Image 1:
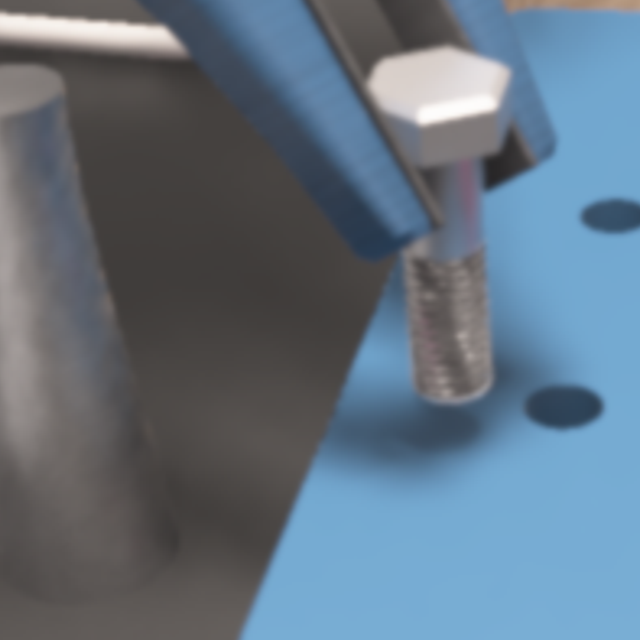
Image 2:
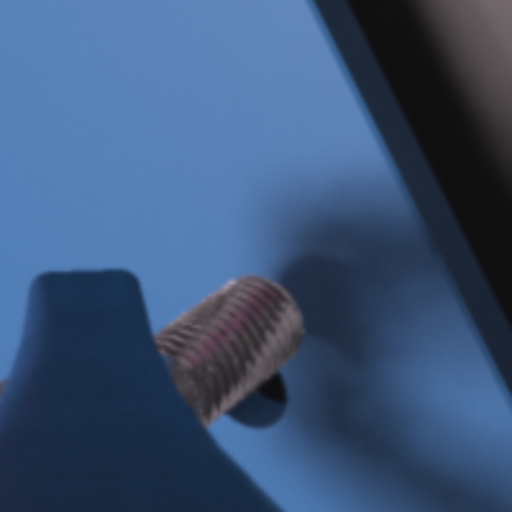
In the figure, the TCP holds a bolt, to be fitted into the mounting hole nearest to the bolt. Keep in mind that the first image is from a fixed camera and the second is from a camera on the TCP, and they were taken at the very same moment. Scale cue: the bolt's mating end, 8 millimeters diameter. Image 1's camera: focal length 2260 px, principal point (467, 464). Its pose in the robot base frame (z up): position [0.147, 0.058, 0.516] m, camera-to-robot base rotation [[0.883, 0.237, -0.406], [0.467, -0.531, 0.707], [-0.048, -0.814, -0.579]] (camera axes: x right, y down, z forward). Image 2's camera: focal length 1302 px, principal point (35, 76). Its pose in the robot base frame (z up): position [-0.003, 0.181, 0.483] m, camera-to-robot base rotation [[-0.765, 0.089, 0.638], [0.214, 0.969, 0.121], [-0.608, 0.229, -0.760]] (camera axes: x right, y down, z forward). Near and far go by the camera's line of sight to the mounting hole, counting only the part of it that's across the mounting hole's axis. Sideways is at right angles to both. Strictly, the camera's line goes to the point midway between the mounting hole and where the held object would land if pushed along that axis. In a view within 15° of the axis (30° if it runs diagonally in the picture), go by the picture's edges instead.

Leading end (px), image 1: (451, 383)
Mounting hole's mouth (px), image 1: (563, 406)
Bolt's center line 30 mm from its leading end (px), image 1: (436, 106)
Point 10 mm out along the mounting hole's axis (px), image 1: (561, 322)
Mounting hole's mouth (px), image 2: (246, 386)
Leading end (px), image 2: (263, 317)
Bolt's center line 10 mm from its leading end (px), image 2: (200, 365)
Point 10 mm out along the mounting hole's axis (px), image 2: (190, 434)
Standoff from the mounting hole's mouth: 7 mm
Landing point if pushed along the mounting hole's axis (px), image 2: (299, 289)
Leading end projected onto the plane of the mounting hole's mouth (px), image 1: (455, 438)

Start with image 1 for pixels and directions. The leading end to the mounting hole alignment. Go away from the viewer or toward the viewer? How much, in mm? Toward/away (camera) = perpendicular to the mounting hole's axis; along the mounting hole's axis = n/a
Away, 5 mm

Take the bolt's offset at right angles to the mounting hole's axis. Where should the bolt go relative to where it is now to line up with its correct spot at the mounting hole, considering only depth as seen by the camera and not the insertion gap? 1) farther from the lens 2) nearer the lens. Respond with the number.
1

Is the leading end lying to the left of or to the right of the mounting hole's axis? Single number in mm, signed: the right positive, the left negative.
-11

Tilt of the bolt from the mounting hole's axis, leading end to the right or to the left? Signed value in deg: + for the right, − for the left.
0

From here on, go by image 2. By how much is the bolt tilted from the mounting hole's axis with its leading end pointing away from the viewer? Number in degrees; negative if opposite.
0

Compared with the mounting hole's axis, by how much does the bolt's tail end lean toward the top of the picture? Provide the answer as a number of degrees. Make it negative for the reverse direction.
0
